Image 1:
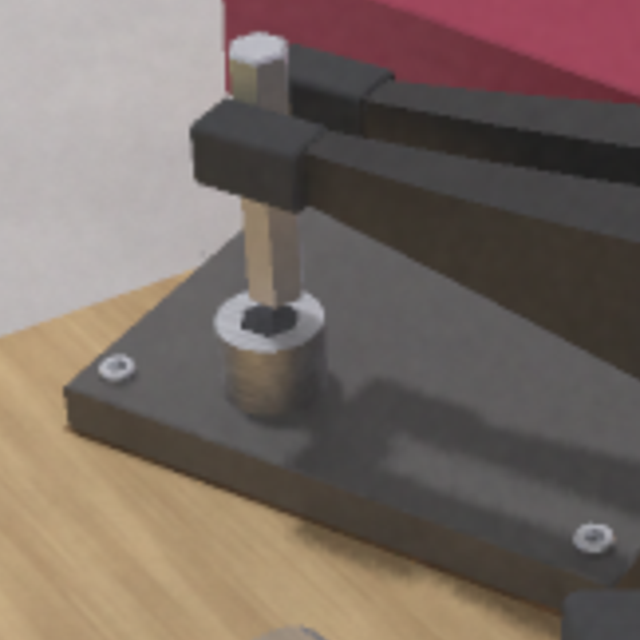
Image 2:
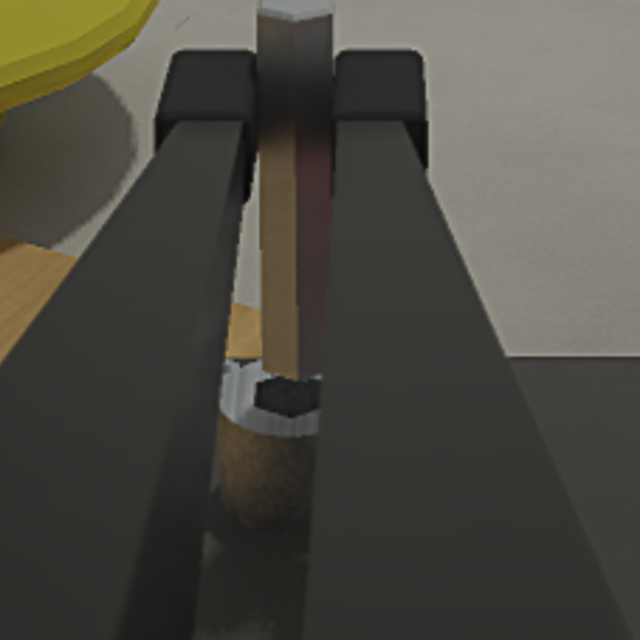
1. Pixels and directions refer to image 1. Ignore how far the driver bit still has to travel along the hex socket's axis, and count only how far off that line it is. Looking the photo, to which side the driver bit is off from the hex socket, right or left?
Right
